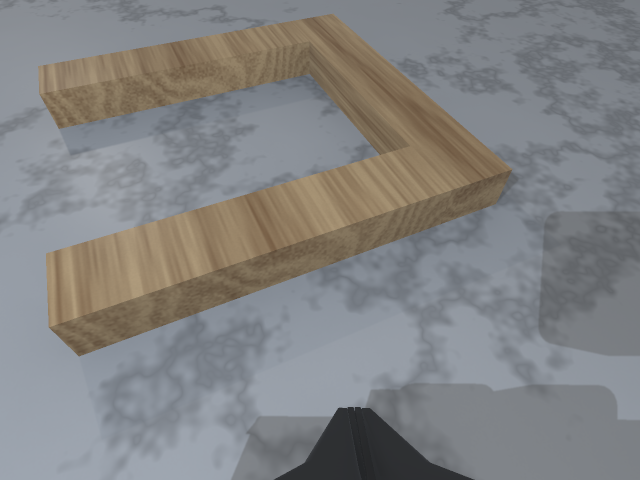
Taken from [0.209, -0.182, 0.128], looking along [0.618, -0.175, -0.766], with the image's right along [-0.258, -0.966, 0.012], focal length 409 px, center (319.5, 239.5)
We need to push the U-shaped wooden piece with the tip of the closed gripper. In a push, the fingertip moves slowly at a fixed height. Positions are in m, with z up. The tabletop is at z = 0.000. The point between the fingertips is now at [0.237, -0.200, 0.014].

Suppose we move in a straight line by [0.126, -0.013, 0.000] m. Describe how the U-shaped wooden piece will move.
It slides along with almost no turn.

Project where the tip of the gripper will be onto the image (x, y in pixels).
[295, 137]
